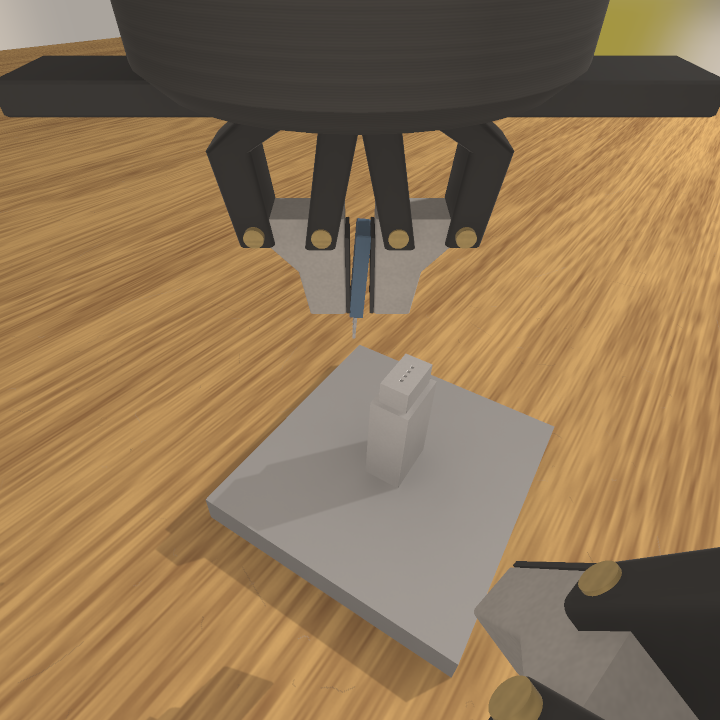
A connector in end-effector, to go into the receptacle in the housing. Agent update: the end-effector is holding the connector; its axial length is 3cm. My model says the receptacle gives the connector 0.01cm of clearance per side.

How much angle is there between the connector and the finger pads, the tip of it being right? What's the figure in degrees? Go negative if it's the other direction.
-5
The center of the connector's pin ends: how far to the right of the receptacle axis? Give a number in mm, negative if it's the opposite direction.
-17.3
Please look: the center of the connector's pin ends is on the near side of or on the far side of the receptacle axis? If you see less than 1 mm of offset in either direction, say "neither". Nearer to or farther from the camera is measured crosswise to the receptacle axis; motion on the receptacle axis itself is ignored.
Near side
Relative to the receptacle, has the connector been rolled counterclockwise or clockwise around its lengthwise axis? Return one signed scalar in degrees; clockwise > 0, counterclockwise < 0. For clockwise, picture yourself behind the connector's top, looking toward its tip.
-32
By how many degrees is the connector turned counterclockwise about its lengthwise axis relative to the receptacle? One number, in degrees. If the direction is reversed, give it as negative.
32
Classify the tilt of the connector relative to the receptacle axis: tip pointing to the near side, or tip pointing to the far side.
Near side
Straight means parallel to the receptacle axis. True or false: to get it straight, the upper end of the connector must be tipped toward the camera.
True
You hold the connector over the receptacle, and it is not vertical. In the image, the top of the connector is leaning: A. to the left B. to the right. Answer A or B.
B
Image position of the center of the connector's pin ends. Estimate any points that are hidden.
(353, 329)
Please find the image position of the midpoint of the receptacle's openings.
(407, 373)
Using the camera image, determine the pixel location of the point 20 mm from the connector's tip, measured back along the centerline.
(360, 265)
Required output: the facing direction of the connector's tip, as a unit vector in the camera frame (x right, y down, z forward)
[-0.09, 0.78, 0.61]
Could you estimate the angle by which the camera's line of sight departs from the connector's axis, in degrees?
56°
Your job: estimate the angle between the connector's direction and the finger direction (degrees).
8°
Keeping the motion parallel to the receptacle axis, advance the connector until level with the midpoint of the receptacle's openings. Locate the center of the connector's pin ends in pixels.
(351, 390)
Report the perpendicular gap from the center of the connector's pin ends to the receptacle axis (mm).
20.1 mm
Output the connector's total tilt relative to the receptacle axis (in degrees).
4°
